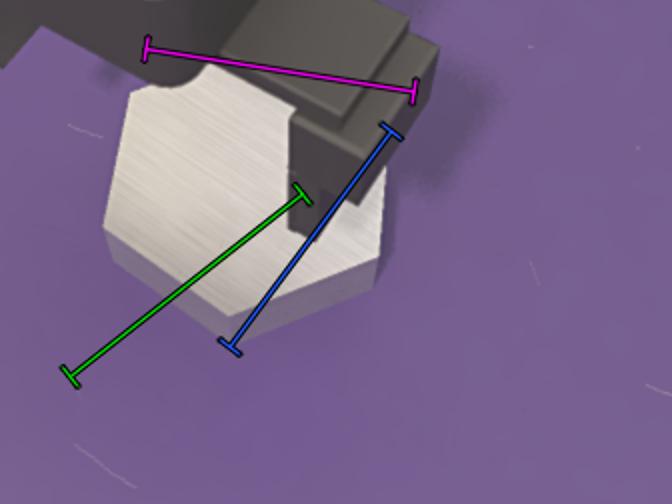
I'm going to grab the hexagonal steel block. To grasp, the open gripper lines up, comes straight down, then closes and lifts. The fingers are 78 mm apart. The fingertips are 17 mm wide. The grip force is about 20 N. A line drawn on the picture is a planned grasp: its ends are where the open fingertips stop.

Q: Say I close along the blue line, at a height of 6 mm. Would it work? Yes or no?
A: Yes
